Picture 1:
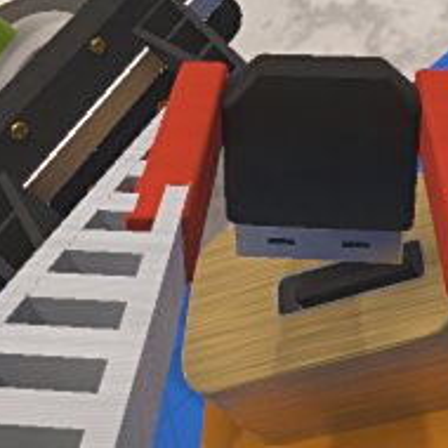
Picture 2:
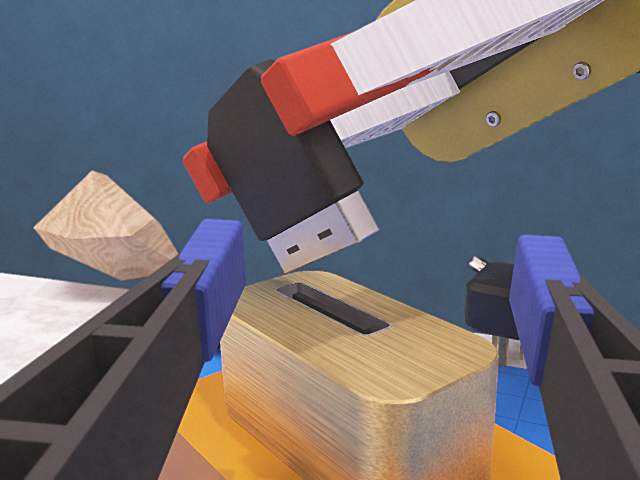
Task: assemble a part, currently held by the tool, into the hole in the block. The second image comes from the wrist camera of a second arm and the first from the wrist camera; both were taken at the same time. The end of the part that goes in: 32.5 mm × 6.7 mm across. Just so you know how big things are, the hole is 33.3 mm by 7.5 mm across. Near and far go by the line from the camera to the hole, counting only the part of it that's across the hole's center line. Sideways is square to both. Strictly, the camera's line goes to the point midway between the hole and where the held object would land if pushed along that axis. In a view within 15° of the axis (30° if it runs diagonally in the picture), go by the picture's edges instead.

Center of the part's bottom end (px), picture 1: (318,246)
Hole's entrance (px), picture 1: (348,277)
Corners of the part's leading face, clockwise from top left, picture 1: (239,229), (398,236), (402,265), (235,257)
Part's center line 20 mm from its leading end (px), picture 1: (319,164)
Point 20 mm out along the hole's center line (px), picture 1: (302,226)
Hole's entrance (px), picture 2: (329,306)
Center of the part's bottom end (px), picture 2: (328,253)
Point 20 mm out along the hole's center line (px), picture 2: (327,222)
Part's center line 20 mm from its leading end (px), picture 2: (285,174)
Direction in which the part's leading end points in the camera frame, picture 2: [0.48, 0.88, 0.04]
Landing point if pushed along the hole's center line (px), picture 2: (330,306)
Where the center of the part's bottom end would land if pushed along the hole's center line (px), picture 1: (347,278)
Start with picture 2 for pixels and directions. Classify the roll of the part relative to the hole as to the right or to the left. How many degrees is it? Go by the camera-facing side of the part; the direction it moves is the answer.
1 degree right
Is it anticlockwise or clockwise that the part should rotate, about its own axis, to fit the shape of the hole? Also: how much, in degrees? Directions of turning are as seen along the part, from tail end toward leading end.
1 degree clockwise
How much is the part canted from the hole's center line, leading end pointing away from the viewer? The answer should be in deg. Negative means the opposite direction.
-15
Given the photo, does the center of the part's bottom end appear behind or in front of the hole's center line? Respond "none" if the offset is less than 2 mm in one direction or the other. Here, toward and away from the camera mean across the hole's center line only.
none
